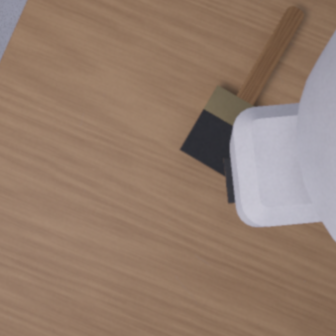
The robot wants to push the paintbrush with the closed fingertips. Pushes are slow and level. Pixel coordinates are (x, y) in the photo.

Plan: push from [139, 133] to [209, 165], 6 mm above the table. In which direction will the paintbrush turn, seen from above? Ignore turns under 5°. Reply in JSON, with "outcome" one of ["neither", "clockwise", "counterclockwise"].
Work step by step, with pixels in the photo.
In the photo, it goes mostly right.
The center of mass is at [241, 105].
The push's line passes below the center of mass.
Pushing right, below the center of mass, turns it counterclockwise.
Answer: {"outcome": "counterclockwise"}
